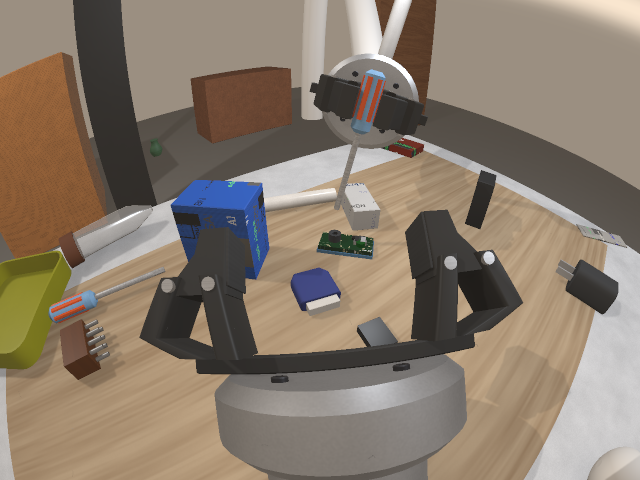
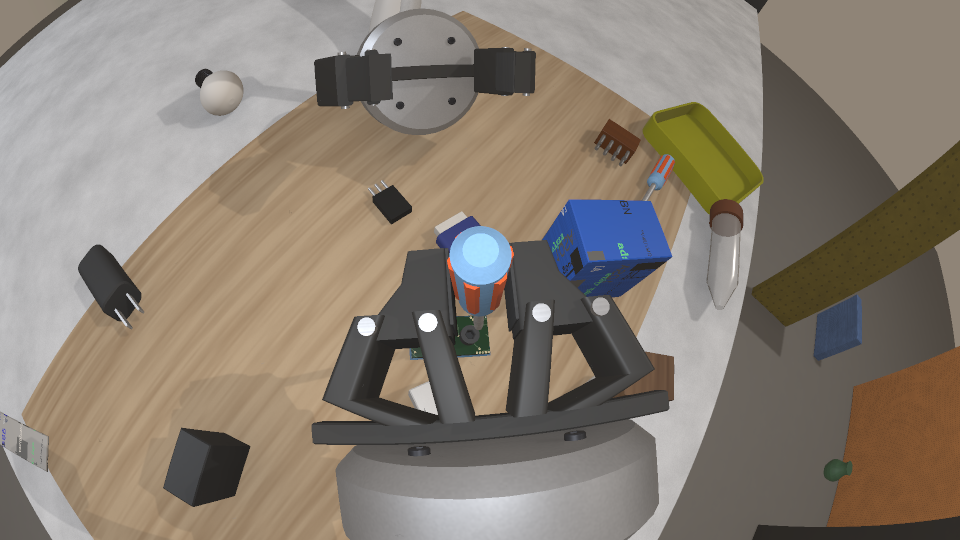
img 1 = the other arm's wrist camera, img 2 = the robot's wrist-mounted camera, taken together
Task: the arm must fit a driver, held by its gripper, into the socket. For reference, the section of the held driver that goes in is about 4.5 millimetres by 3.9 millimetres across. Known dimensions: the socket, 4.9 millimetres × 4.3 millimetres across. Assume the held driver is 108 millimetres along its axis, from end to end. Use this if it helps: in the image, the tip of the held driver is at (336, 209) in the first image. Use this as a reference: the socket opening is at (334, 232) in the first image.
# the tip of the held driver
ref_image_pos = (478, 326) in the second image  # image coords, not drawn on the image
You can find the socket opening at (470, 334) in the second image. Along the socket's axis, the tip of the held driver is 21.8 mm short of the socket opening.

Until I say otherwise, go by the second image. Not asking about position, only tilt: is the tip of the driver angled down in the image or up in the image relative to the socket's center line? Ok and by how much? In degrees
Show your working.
Tip at (478, 326)
50 mm back along its center line: (479, 304)
If it were straight, that would be at (506, 297)
The difference has a component of 7.7 px down in the image
At about 2.66 px/mm, that's 7.7 / 2.66 = 2.9 mm
Its back end leans asin(2.9 / 50) = 3° that way, so its tip points up in the image
Answer: 3° up
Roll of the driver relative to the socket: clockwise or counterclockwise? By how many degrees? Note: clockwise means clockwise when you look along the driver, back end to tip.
Can't tell exactly from this view: somewhere between 15° clockwise and 14° counterclockwise. I'd look again from closer, or from another side.
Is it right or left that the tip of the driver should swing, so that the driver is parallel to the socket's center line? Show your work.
Tip at (478, 326)
50 mm back along its center line: (479, 304)
If it were straight, that would be at (506, 297)
The difference has a component of 26.4 px left
At about 2.69 px/mm, that's 26.4 / 2.69 = 9.8 mm
Its back end leans asin(9.8 / 50) = 11° that way, so its tip points right
Answer: Left
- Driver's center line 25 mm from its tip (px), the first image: (344, 180)
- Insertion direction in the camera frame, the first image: [-0.04, 0.84, 0.54]
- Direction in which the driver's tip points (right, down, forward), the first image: [-0.24, 0.82, 0.52]
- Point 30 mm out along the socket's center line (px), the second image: (482, 322)
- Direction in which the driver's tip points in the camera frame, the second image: [-0.01, 0.29, 0.96]
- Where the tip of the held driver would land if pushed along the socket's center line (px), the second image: (470, 334)
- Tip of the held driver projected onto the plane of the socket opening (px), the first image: (335, 232)
